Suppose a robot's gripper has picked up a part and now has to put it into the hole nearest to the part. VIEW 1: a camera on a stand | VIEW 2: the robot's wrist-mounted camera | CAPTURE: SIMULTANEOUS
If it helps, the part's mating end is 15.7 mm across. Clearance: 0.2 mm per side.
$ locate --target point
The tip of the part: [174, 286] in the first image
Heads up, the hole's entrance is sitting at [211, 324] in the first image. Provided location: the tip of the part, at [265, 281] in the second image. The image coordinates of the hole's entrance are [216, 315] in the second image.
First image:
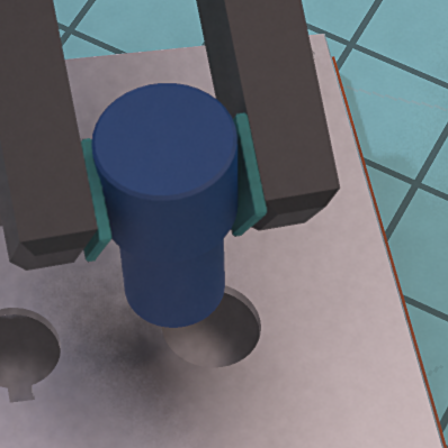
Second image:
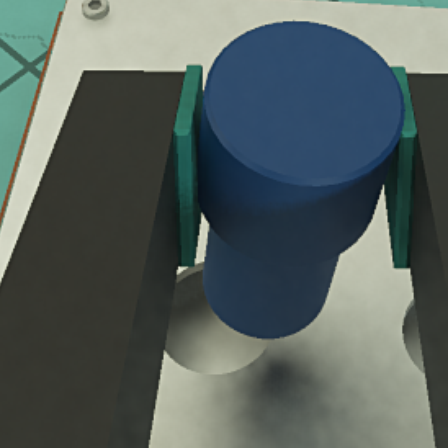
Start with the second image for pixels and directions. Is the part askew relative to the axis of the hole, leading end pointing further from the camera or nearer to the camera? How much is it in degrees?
Further, 1°
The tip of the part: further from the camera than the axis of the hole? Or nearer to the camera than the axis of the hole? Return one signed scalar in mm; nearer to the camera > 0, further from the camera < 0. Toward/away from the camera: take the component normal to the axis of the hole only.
1.8
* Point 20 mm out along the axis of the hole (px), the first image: [223, 255]
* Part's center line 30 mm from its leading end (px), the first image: [166, 175]
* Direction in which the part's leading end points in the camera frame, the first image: [0.09, 0.49, 0.87]
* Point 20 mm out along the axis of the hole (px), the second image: [208, 237]
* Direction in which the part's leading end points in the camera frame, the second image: [-0.13, 0.67, 0.73]
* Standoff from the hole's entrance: 11.5 mm
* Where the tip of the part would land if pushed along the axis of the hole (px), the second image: [266, 323]
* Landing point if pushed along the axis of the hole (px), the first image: [169, 326]
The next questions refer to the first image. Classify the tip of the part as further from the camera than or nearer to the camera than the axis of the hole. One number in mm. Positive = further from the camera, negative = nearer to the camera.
-1.5
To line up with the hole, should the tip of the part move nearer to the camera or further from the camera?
Further
